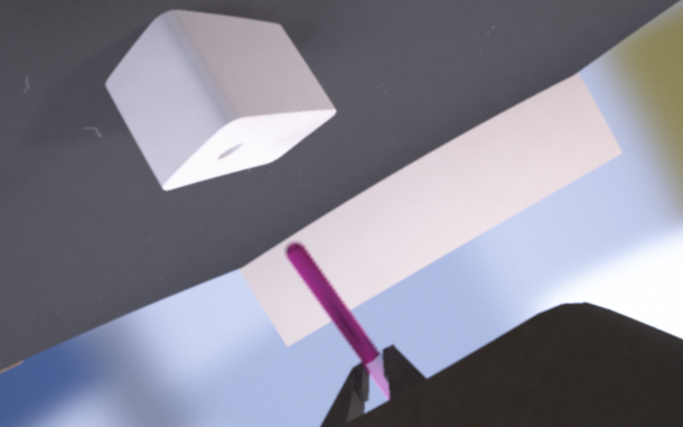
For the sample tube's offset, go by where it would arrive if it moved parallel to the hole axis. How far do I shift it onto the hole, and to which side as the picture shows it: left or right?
1.2 mm to the left
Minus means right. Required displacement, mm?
1.2 mm
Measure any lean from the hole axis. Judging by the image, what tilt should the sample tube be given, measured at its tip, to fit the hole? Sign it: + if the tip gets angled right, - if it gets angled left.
3.9°
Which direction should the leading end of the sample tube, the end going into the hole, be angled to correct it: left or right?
right
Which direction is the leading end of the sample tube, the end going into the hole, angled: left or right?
left
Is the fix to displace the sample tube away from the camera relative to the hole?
No
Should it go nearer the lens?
Yes
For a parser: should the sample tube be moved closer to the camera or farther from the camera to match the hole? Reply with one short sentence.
It should be moved closer to the camera.
